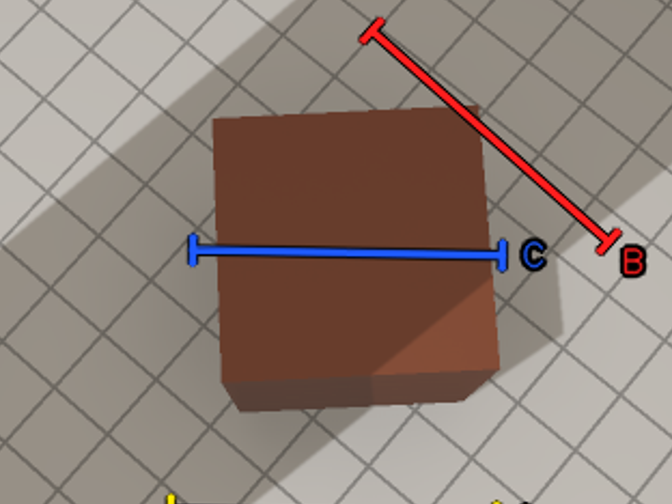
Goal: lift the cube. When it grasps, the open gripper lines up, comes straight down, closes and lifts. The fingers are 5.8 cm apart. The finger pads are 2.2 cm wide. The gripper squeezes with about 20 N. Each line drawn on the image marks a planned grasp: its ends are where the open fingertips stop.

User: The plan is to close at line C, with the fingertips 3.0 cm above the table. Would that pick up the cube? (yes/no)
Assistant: yes
